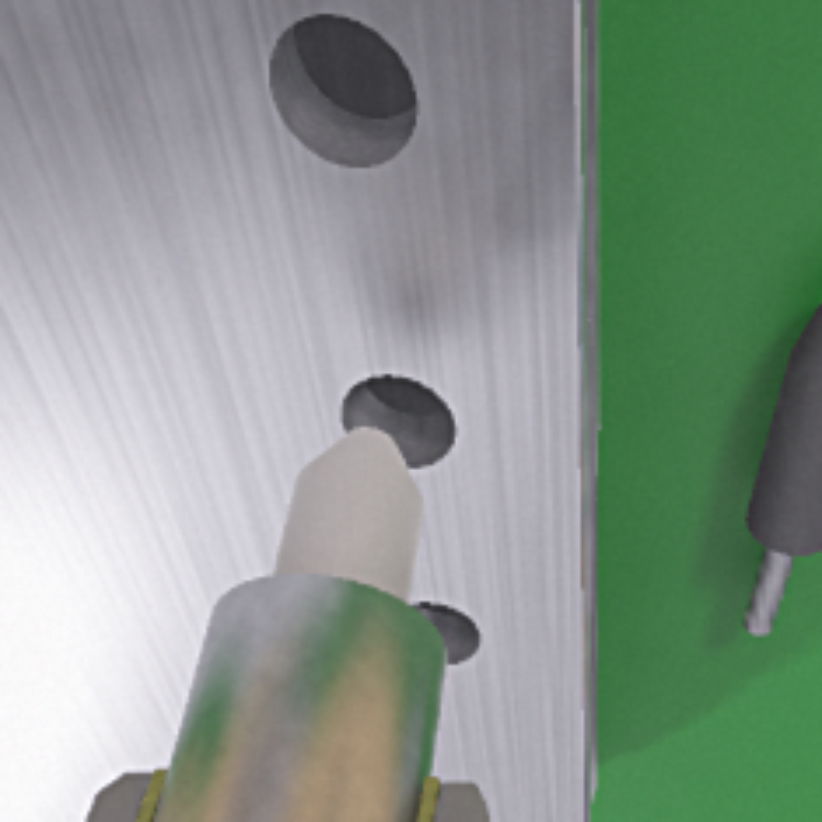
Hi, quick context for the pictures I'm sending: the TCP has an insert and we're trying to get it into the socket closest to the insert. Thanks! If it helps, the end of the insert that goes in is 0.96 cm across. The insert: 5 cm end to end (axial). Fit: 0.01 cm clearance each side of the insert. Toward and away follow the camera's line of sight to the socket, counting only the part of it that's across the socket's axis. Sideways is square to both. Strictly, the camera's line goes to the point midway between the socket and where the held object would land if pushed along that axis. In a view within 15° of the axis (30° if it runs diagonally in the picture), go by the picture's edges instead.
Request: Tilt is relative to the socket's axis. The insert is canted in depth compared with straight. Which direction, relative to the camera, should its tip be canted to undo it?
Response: Away from the camera
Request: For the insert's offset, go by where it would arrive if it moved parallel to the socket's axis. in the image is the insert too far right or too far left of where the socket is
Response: too far left
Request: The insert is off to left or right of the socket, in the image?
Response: Left
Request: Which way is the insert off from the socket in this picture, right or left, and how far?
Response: Left, 1.7 mm
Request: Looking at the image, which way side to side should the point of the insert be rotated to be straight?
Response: Right
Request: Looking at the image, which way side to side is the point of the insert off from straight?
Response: Left
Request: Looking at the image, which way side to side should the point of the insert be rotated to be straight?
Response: Right
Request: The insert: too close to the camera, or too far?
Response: Too close
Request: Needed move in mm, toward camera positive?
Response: -4.3 mm
